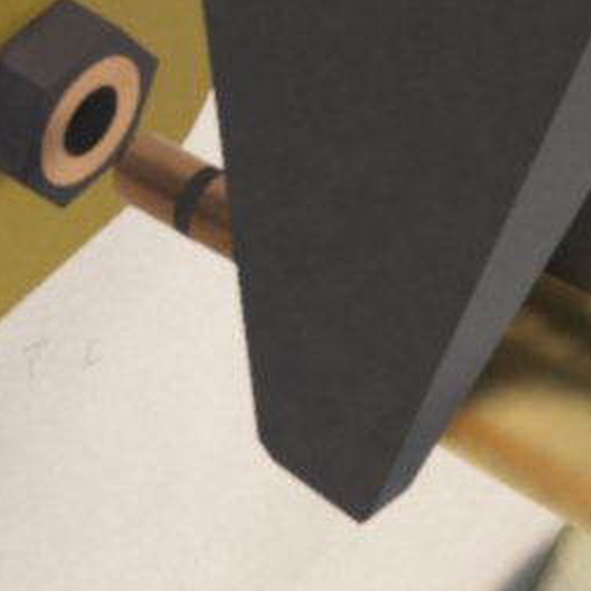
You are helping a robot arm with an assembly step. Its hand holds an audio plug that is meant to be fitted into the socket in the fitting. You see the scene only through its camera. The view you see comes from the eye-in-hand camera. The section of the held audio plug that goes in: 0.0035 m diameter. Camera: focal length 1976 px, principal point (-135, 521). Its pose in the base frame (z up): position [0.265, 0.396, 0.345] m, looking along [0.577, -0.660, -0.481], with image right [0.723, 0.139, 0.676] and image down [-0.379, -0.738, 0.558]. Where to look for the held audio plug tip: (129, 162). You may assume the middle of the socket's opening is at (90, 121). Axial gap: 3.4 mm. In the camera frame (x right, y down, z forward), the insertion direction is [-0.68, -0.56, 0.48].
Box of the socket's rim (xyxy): [61, 83, 118, 158]
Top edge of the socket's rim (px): (112, 85)
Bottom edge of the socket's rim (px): (68, 156)
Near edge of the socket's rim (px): (72, 110)
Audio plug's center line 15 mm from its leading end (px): (388, 304)
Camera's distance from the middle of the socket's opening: 9.8 cm
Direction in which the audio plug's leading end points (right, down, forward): [-0.68, -0.51, 0.52]
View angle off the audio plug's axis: 59°
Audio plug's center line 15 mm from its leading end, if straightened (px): (382, 323)
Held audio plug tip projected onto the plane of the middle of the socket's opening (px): (77, 129)
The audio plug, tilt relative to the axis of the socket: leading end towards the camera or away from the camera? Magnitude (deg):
2° away
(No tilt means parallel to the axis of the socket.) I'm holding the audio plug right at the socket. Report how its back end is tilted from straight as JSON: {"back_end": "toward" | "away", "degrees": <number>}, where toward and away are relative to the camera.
{"back_end": "toward", "degrees": 2}
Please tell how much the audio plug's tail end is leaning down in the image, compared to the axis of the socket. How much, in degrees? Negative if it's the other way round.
-3
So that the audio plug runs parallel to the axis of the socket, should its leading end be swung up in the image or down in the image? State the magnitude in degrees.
3° up
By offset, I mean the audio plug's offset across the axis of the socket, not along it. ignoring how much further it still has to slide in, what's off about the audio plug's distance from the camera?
it's too close
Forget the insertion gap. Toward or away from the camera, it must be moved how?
Away from the camera
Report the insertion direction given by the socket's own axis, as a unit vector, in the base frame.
[0.00, 0.00, -1.00]
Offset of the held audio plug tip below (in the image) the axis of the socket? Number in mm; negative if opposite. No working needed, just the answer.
0.6
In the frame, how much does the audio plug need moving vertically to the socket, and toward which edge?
0.6 mm, toward the top edge
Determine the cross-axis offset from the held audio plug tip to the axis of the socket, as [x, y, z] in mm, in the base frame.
[0.9, 0.2, 0.0]
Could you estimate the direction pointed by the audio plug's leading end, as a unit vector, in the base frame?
[0.00, -0.07, -1.00]
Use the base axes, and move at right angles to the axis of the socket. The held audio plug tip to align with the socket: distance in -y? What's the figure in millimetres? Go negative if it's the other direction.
-0.2
